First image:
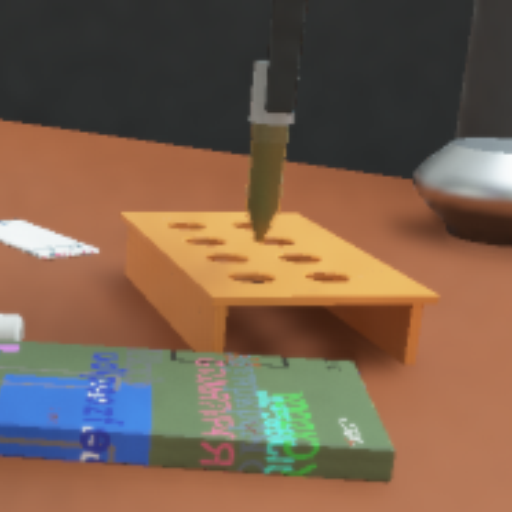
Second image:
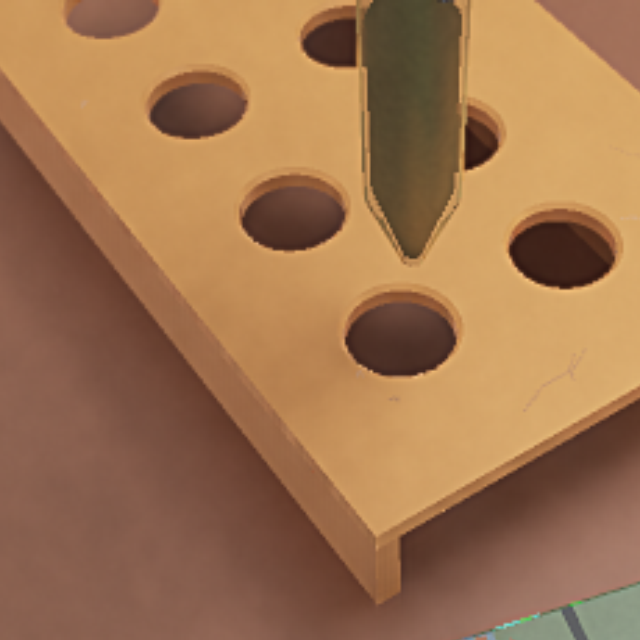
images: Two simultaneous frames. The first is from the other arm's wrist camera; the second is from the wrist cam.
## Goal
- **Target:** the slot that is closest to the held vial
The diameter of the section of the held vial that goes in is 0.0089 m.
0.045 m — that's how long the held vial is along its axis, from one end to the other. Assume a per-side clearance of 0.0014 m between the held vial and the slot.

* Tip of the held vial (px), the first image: (259, 241)
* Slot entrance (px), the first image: (251, 276)
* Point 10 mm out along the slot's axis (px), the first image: (254, 238)
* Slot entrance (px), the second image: (400, 329)
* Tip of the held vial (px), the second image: (412, 257)
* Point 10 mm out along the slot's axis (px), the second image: (400, 255)
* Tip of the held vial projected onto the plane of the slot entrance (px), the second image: (412, 327)
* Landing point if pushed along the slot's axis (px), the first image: (255, 277)

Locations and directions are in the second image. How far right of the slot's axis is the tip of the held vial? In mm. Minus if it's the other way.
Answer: 1.2

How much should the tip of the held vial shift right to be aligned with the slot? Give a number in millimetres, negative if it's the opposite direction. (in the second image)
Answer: -1.2

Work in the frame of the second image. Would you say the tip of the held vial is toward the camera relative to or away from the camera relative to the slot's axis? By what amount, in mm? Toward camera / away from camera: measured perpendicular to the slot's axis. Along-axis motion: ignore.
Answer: Away, 0.3 mm

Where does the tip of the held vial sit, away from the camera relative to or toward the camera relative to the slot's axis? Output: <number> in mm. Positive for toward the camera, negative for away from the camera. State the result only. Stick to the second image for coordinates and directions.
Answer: -0.3
